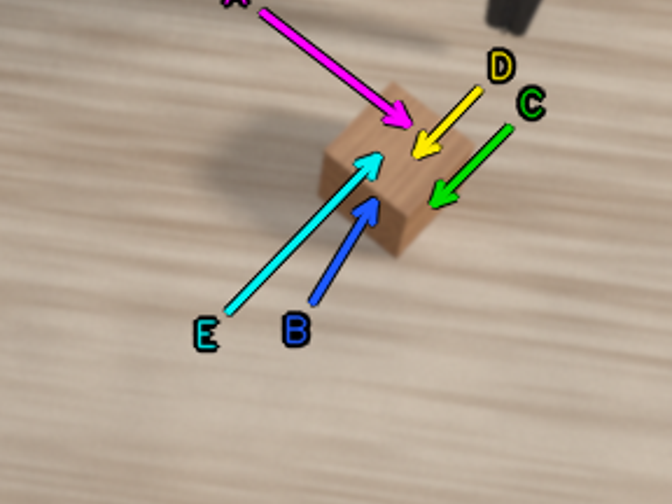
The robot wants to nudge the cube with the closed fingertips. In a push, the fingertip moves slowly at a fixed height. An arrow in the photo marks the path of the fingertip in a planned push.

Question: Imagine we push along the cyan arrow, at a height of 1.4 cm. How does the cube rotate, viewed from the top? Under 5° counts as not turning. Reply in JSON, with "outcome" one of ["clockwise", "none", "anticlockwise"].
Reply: {"outcome": "clockwise"}
